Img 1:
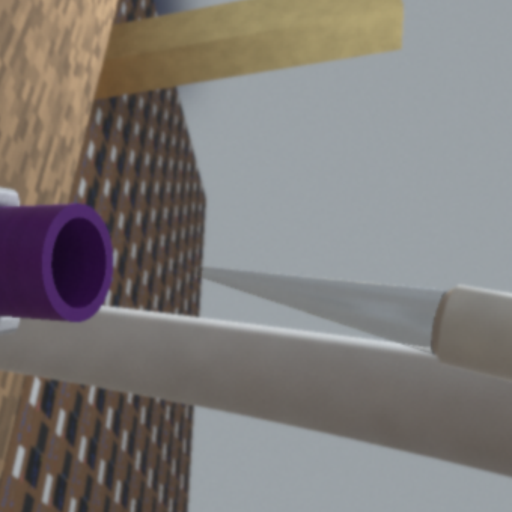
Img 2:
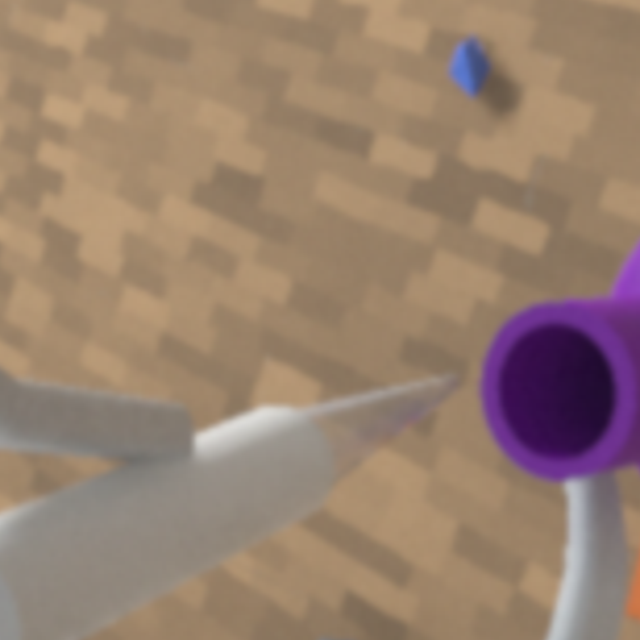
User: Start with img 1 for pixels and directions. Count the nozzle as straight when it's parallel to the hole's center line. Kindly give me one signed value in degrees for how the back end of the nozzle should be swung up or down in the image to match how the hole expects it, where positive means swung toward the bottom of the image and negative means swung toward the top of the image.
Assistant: -9°
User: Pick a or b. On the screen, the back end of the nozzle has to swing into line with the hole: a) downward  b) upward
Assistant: b
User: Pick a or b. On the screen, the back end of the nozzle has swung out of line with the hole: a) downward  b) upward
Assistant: a
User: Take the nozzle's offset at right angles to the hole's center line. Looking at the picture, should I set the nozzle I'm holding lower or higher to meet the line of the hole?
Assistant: higher
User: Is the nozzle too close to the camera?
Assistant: No.
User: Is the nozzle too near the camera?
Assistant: No
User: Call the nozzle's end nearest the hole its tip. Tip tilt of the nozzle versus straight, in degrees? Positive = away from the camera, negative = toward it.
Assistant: +9°
